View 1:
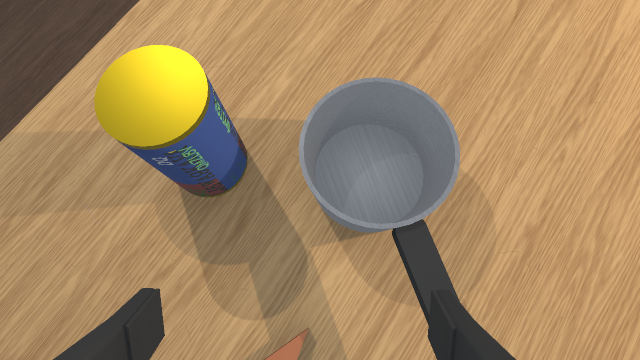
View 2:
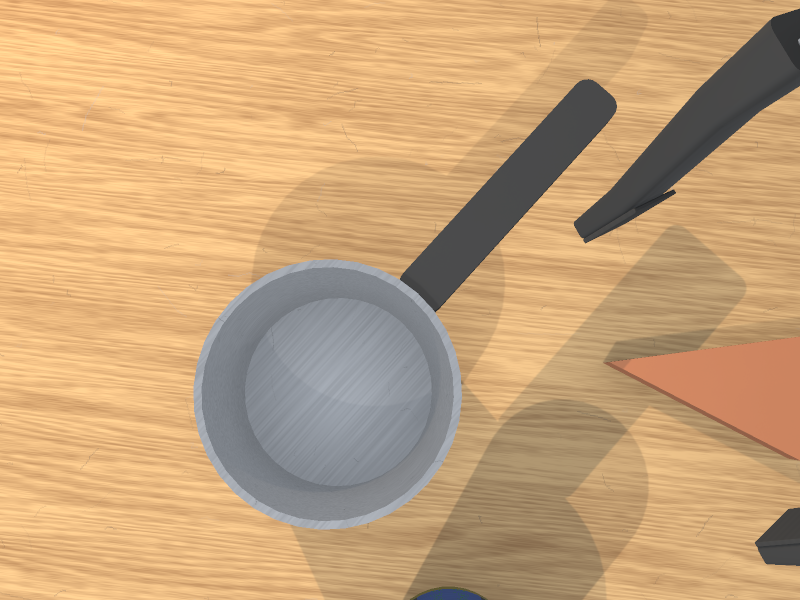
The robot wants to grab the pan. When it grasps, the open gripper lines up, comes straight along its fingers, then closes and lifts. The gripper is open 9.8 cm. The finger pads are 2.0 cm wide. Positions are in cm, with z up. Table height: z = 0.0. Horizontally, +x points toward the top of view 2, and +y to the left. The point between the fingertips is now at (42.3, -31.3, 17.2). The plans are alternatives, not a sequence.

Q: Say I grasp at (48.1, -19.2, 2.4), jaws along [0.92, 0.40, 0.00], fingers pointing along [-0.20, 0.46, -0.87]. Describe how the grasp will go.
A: A finger hits the pan on the way in.

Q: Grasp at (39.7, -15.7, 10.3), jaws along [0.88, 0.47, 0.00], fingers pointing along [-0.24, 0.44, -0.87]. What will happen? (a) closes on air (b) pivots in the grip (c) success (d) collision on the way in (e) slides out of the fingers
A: a

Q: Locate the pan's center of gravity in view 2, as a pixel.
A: (347, 376)

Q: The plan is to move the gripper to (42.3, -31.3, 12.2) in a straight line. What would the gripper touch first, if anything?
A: Nothing

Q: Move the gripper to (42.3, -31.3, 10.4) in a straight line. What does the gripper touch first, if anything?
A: Nothing

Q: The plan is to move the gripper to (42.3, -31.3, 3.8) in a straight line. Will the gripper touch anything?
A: No
